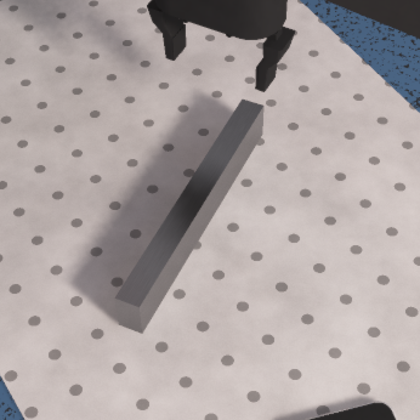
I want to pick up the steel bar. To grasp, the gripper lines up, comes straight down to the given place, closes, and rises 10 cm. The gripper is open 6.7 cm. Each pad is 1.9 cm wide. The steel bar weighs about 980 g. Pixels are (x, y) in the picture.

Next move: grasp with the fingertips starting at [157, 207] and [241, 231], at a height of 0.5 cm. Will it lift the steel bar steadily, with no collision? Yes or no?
Yes
